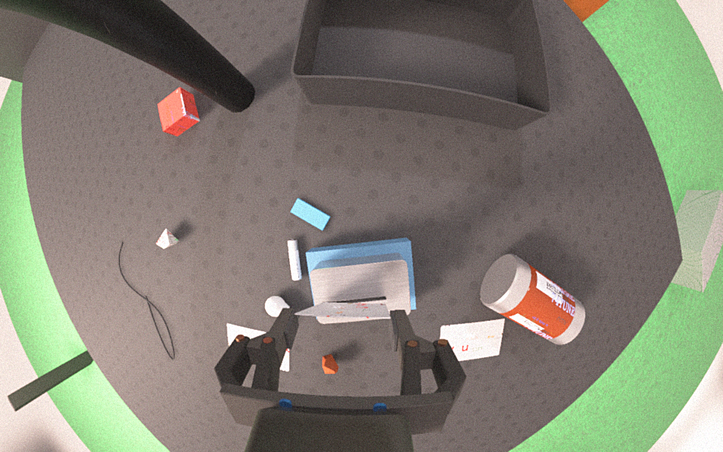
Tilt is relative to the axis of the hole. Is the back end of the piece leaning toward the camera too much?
Yes
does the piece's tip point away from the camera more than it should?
yes
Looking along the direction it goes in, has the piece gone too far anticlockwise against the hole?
No
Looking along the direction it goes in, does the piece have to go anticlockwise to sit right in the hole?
Yes
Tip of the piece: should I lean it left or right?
Left.
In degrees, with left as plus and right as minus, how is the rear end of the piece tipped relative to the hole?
+4.0°
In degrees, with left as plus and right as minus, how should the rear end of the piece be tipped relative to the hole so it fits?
-4.0°
